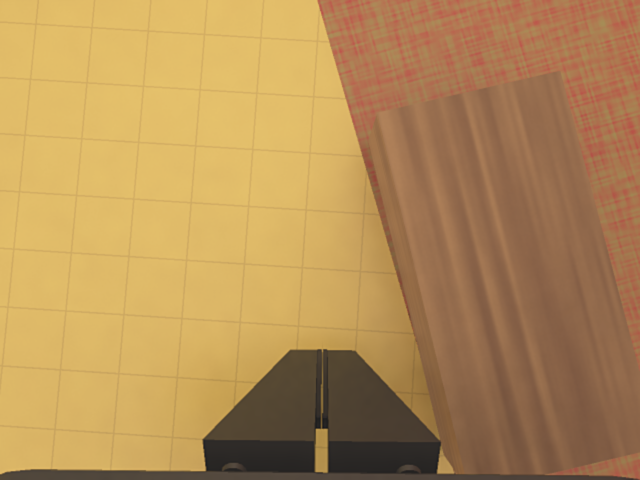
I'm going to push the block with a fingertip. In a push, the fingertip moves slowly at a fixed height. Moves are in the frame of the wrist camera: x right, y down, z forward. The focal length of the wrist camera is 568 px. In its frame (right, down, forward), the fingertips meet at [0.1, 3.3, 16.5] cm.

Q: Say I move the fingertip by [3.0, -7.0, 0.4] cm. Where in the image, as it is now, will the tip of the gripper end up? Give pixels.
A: [423, 117]

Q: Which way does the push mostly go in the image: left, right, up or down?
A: up

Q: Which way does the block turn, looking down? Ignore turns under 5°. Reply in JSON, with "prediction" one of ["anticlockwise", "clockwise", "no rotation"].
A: {"prediction": "clockwise"}
